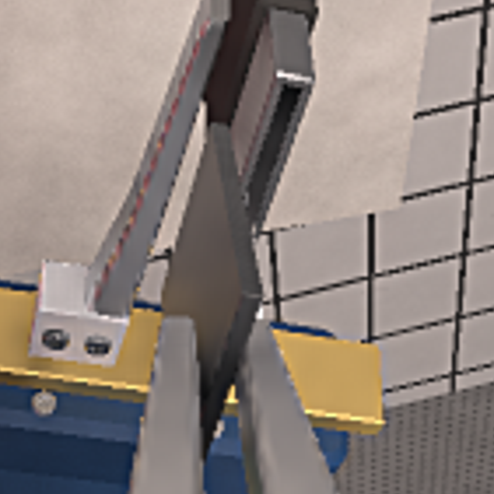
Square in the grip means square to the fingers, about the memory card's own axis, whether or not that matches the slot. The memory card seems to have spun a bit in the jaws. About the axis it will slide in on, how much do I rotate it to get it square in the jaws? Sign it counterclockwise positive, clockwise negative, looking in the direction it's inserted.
13°

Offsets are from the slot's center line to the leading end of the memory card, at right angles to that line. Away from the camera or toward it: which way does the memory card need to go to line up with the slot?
away

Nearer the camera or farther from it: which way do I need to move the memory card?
Farther from it.

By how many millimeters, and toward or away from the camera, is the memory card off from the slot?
2 mm toward the camera.

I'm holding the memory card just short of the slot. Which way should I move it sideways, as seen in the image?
Right.

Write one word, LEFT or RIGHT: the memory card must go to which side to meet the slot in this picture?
RIGHT

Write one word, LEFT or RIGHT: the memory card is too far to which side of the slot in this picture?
LEFT

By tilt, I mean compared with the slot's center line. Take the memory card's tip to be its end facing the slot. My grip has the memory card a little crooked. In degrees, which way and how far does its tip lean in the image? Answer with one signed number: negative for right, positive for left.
4°

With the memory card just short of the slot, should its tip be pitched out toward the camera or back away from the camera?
Out toward the camera

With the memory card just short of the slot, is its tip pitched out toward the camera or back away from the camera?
Back away from the camera

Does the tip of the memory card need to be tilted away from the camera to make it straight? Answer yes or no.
no
